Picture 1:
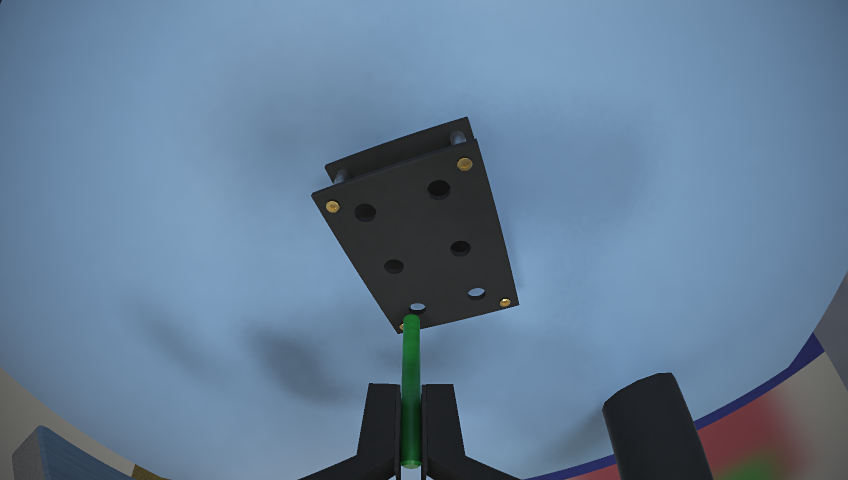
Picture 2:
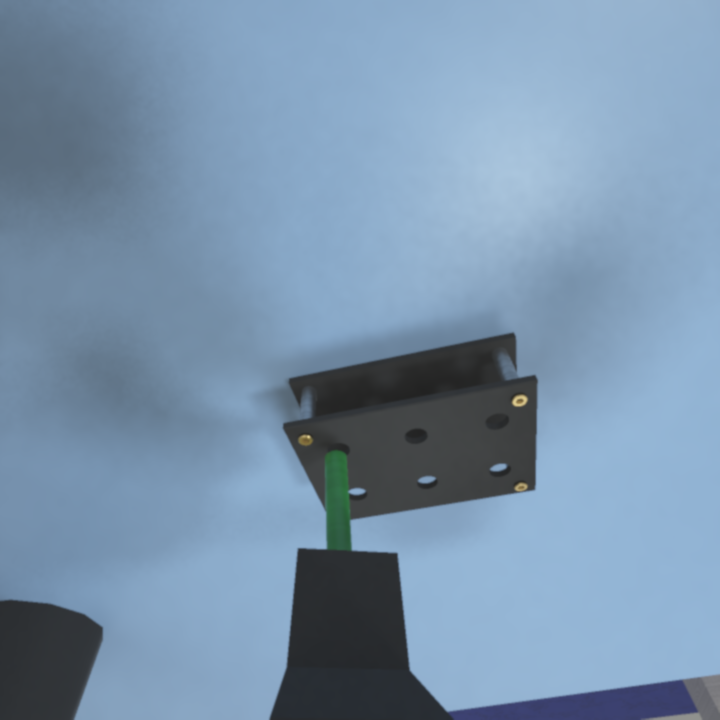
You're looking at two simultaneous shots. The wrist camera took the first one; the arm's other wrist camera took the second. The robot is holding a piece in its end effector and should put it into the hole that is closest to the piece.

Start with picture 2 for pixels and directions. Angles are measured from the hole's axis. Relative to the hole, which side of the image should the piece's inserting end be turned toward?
Right
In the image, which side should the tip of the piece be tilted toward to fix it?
Right
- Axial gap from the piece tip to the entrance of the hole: 4 mm
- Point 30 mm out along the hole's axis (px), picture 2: (338, 540)
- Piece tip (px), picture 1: (411, 318)
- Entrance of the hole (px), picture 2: (338, 450)
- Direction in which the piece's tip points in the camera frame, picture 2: [-0.07, -0.63, 0.77]
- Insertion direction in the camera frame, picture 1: [-0.02, -0.62, 0.79]
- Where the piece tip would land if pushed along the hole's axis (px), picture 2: (335, 445)
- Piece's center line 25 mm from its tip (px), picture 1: (411, 370)
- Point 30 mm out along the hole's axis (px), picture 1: (417, 373)
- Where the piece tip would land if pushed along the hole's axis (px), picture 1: (411, 310)
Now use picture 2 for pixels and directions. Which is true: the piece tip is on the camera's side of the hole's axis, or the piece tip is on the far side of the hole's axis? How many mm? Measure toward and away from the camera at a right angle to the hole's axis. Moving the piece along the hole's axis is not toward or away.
2 mm to the camera's side
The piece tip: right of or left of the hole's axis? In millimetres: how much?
1 mm left
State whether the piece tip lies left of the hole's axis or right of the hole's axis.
Left
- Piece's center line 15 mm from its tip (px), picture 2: (337, 498)
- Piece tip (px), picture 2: (335, 455)
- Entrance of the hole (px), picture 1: (417, 309)
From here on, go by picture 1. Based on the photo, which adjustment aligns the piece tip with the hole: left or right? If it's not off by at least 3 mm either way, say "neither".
neither
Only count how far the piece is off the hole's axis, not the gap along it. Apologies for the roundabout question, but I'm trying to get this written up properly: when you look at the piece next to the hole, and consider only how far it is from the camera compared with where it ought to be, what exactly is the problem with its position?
It's too far from the camera
